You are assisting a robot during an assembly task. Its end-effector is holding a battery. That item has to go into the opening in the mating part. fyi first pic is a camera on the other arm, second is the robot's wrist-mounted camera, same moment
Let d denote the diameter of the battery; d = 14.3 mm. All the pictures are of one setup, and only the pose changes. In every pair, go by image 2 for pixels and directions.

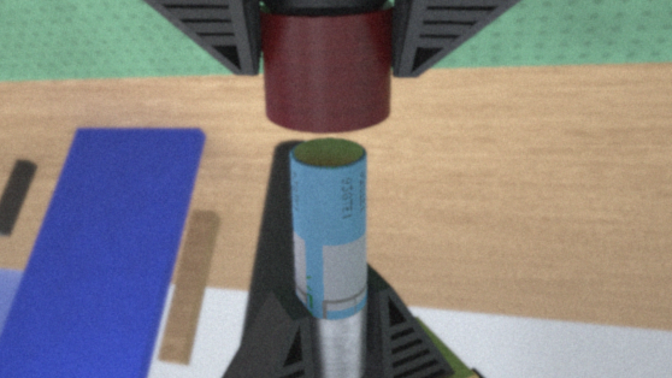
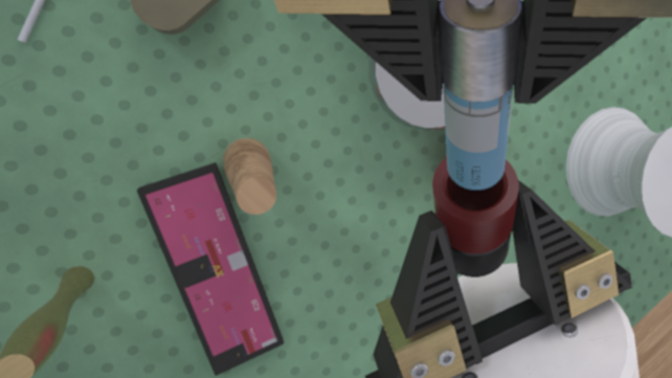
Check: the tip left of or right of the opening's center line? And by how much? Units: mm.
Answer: 0 mm

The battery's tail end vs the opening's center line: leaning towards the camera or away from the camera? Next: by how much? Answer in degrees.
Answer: 0.0 degrees

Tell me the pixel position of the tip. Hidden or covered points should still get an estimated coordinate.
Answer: [475, 165]

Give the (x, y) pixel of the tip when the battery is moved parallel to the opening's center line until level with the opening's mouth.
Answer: [475, 183]

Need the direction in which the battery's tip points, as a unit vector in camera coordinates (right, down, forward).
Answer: [0.04, 0.61, 0.79]

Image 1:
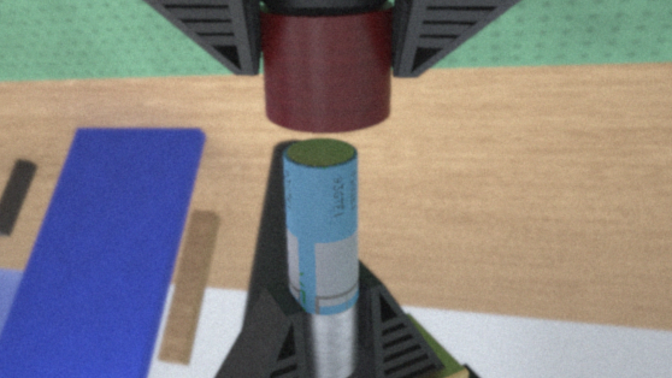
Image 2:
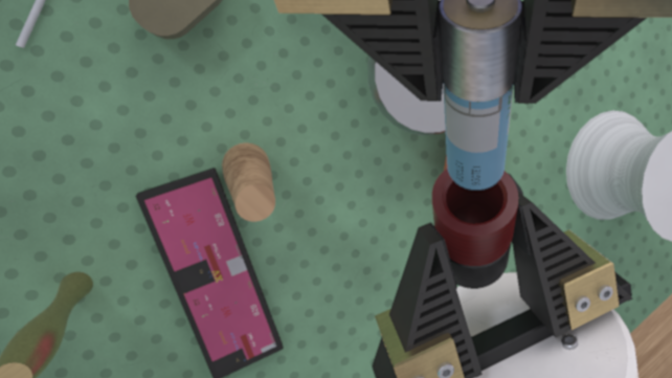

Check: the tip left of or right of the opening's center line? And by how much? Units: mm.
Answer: 0 mm

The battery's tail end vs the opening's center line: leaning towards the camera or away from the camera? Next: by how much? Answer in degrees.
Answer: 0.0 degrees

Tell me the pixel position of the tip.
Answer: [475, 165]

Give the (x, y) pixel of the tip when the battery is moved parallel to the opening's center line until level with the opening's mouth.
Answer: [475, 185]

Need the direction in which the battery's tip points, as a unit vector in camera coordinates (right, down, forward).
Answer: [0.04, 0.61, 0.79]
